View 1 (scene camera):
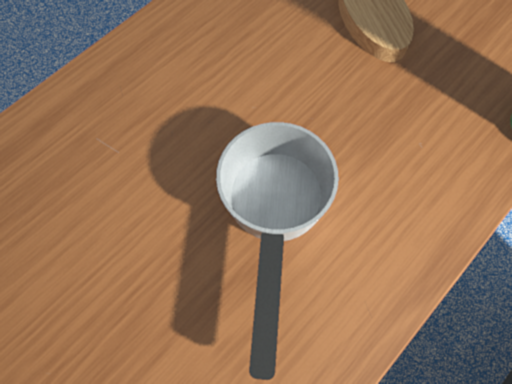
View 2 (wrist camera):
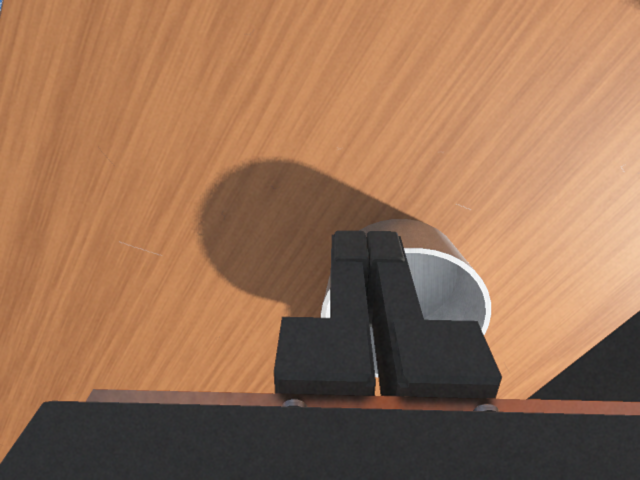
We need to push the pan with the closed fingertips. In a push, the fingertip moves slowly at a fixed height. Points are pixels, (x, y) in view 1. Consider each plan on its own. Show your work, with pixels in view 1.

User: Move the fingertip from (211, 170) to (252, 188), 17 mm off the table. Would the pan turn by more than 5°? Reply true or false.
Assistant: Center of mass: (275, 196)
The line of the push goes through the center of mass.
That leaves almost no lever to turn it.
Answer: false

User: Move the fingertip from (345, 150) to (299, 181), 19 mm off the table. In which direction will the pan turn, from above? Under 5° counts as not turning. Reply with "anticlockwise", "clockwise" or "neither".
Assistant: Center of mass: (275, 196)
Looking along the push, its line passes 1 mm right of the center of mass.
That leaves almost no lever to turn it.
Answer: neither
